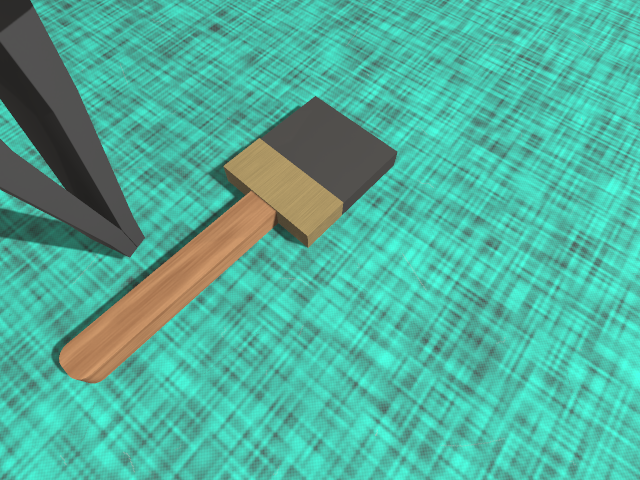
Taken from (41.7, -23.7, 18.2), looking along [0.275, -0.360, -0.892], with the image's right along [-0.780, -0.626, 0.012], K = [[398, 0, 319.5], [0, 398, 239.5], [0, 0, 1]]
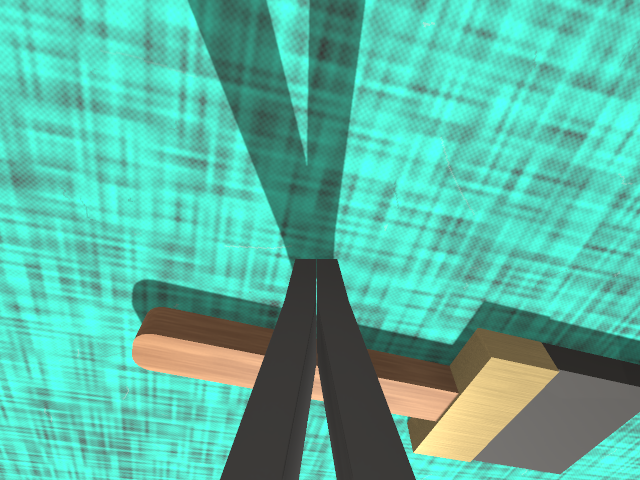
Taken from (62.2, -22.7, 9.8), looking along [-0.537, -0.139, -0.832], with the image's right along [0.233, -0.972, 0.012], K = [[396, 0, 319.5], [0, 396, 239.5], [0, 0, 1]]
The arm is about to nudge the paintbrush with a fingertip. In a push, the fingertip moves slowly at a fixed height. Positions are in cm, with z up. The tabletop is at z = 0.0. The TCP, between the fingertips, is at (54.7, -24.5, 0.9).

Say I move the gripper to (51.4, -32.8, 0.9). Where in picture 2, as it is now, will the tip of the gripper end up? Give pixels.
(514, 393)

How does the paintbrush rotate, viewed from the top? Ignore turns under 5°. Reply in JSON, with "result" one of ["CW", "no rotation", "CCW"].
{"result": "CW"}
